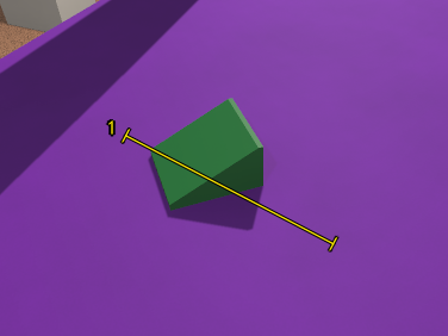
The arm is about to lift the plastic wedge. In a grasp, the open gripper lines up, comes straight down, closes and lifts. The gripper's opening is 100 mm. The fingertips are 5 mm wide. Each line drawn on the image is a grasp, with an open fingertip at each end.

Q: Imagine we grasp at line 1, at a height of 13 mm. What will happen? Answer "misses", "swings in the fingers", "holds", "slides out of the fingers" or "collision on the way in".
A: misses
